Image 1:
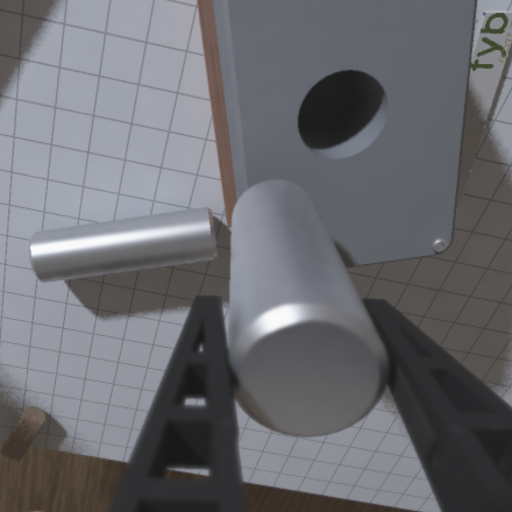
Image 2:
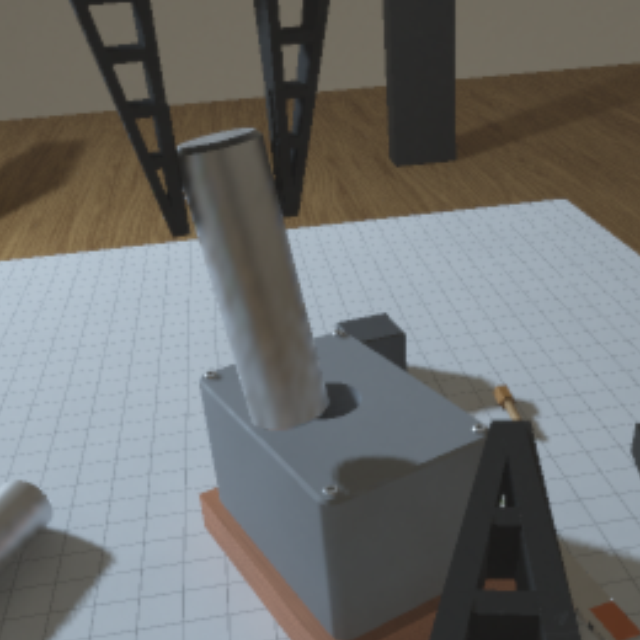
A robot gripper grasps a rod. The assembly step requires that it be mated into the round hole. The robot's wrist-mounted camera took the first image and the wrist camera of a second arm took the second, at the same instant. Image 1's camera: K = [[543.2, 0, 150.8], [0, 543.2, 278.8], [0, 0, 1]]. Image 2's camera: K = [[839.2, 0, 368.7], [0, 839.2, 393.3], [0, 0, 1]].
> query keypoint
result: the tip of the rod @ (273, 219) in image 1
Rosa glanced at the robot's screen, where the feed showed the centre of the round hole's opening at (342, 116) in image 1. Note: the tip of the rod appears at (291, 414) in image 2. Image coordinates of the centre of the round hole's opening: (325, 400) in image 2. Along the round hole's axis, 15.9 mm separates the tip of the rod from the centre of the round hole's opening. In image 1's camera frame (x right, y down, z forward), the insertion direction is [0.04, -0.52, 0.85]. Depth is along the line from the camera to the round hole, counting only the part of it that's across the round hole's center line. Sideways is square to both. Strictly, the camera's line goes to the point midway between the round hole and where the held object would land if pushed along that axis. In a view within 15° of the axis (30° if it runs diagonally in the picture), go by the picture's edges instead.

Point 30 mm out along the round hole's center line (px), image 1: (370, 144)
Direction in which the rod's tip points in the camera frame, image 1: [0.14, -0.39, 0.91]
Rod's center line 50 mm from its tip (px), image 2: (254, 279)
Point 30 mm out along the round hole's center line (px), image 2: (318, 331)
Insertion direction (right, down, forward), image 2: [0.05, 0.86, 0.50]
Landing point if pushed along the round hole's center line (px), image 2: (296, 452)
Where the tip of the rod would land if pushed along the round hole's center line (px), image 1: (266, 200)

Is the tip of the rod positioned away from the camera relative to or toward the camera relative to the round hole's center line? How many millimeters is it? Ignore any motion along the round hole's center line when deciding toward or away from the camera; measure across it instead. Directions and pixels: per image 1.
Away, 12 mm

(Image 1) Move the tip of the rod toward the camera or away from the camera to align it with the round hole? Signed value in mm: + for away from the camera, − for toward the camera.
-12

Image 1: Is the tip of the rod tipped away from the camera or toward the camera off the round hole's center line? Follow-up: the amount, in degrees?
Away, 9.8 degrees

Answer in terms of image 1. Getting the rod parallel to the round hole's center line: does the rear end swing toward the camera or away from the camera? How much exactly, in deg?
Away, 9.8 degrees
